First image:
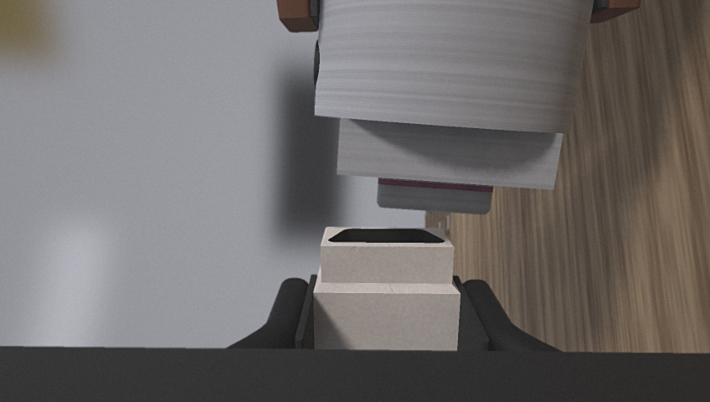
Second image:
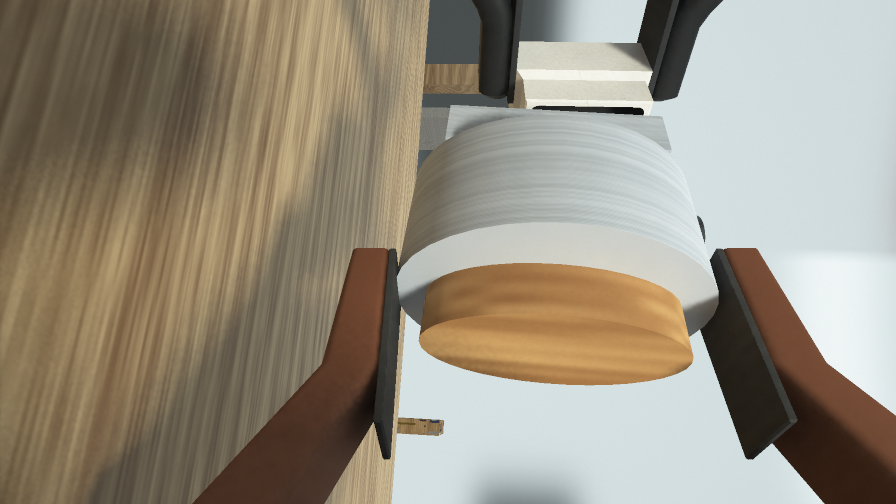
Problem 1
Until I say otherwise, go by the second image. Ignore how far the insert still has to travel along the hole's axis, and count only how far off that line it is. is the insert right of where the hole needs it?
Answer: no

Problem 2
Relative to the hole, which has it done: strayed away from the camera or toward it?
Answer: toward

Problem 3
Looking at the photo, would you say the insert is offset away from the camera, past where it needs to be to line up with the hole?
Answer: No

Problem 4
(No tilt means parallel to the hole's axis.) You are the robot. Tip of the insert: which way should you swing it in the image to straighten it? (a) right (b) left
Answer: b

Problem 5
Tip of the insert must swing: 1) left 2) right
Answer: 1

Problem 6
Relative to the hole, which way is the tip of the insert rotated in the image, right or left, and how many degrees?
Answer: Right, 4 degrees
